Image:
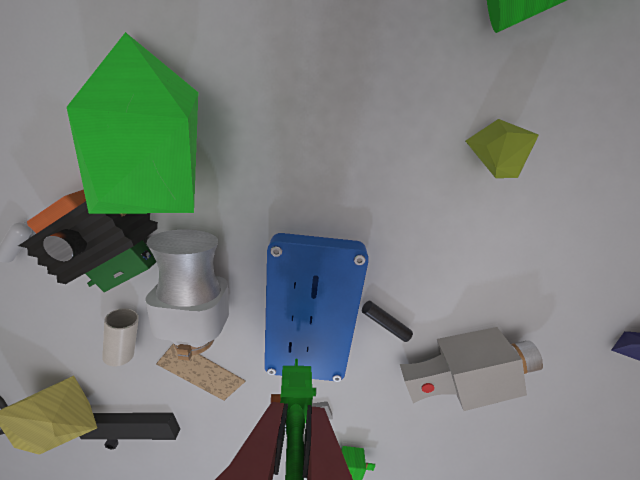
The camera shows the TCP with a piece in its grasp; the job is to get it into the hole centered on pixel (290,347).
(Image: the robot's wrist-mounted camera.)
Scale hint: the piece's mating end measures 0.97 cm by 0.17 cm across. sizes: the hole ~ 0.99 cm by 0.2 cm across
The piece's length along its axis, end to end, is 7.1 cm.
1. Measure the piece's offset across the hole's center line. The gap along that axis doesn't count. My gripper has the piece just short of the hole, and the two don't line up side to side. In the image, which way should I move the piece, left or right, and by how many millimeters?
Left, 5.2 mm
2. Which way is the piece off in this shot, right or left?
It's off to the right.
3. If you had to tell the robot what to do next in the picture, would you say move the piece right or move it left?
I'd say move it left.
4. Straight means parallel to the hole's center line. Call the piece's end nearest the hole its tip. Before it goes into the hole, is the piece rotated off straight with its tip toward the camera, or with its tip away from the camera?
It's rotated with its tip toward the camera.
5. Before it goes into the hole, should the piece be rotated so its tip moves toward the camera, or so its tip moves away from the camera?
It should be rotated so its tip moves away from the camera.
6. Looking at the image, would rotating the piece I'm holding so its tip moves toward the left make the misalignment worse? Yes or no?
Yes
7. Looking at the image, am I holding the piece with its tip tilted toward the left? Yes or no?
Yes
